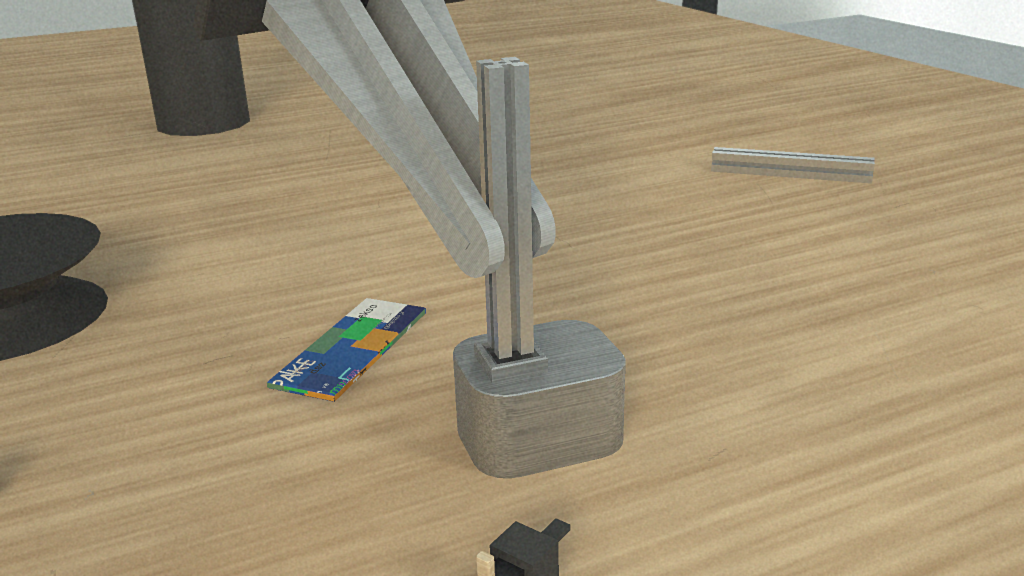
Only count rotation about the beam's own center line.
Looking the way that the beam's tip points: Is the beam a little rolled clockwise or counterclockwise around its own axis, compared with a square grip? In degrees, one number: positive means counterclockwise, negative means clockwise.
-20

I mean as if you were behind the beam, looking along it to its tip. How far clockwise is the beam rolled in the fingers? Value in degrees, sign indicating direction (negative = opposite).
20

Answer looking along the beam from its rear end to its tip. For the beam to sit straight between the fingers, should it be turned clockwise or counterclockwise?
Counterclockwise

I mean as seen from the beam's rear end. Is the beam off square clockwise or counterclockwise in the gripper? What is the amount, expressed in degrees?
20° clockwise
